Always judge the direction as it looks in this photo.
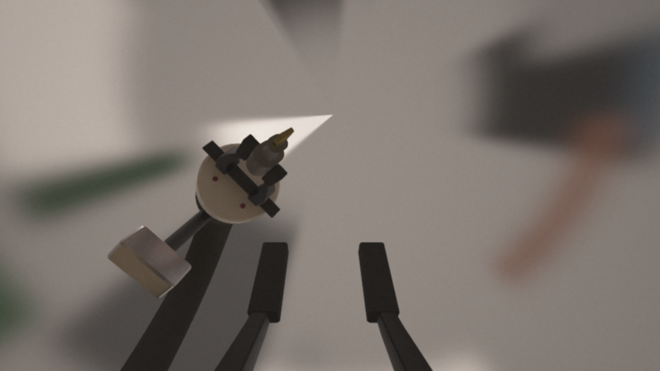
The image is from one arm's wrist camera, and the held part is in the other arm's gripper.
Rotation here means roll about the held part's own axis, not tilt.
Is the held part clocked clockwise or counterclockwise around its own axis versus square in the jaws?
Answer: clockwise
